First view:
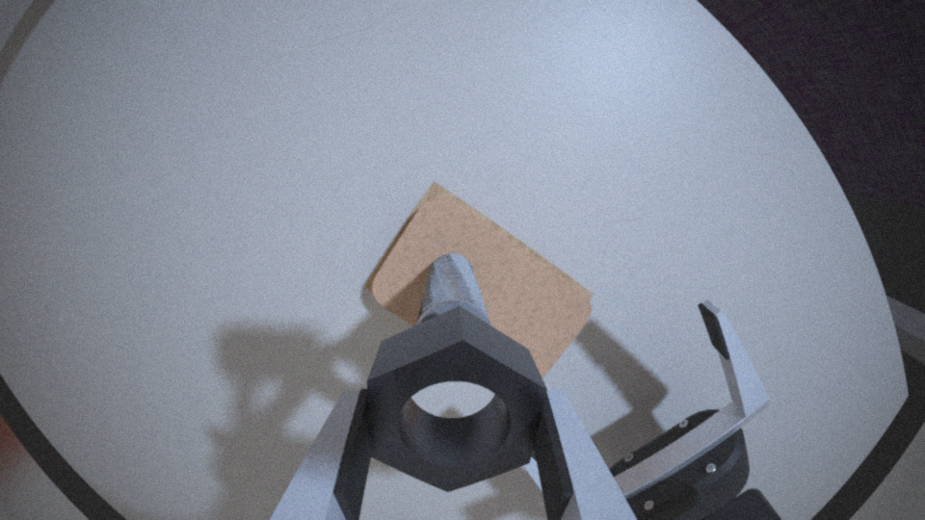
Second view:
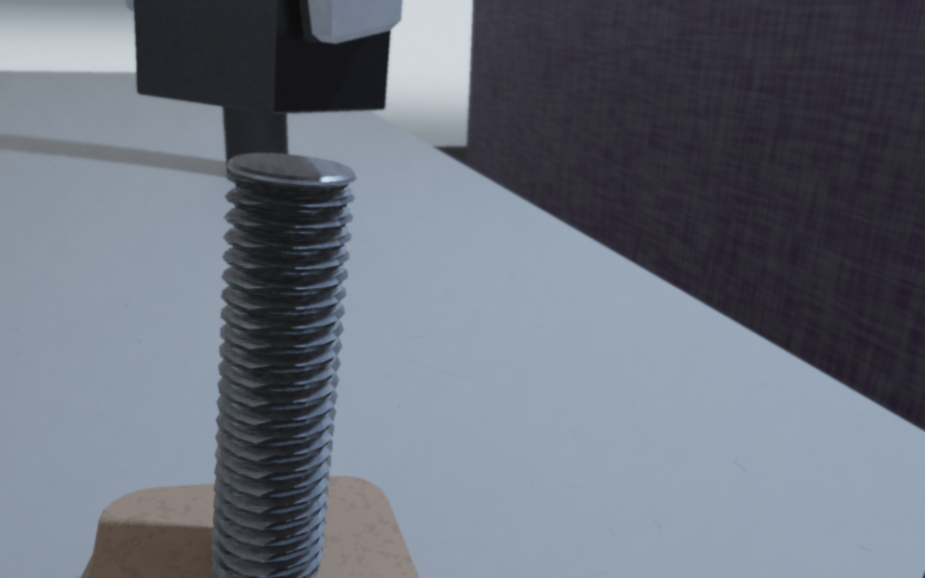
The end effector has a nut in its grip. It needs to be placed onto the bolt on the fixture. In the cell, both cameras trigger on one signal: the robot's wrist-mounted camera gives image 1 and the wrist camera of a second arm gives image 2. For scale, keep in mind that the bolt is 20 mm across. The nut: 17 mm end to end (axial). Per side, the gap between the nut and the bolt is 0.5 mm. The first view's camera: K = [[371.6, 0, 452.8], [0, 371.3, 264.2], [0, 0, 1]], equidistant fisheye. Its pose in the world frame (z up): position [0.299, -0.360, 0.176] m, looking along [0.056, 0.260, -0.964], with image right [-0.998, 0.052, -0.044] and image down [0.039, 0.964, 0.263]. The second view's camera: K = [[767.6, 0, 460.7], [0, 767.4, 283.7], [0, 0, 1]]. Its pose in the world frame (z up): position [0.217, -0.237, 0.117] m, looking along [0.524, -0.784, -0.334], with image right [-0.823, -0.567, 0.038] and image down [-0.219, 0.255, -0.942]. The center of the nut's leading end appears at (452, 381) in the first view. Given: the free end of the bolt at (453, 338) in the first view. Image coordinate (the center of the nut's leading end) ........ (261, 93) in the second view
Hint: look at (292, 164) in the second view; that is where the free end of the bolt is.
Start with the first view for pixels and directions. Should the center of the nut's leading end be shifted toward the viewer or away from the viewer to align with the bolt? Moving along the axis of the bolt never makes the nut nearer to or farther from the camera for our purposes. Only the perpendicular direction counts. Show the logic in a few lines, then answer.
The first view: leading end at (452, 381), bolt at (453, 338)
The second view: leading end at (261, 93), bolt at (292, 164)
Let g be the gap along the axis, d the offset away from the first view's camera, and s the offset to the right in the first view
s ≈ -0.4 mm
In the first view it looks 9.9 mm out along the axis: 0.38 g + 0.93 d + 0.01 s = 9.9
In the second view it looks 9.7 mm out along the axis: 0.98 g - 0.12 d - 0.13 s = 9.7
Solving: g = 10.6 mm, d = 6.3 mm
Answer: toward
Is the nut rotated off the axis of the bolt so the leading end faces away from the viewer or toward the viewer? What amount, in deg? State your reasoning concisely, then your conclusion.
Leading end at (452, 381)
10 mm back along its center line: (453, 407)
If it were straight, that would be at (453, 405)
The difference has a component of 2.0 px away from the viewer
At about 4.09 px/mm, that's 2.0 / 4.09 = 0.5 mm
Its tail end leans asin(0.5 / 10) = 3° that way, so its leading end points toward the viewer
Answer: 3 degrees toward
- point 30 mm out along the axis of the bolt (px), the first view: (455, 402)
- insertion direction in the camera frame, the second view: [-0.13, 0.94, 0.30]
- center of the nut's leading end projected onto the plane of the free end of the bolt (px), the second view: (258, 166)
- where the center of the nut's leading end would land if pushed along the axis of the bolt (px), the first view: (452, 361)
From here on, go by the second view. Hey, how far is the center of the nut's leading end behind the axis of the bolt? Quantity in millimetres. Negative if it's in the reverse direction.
-3.9
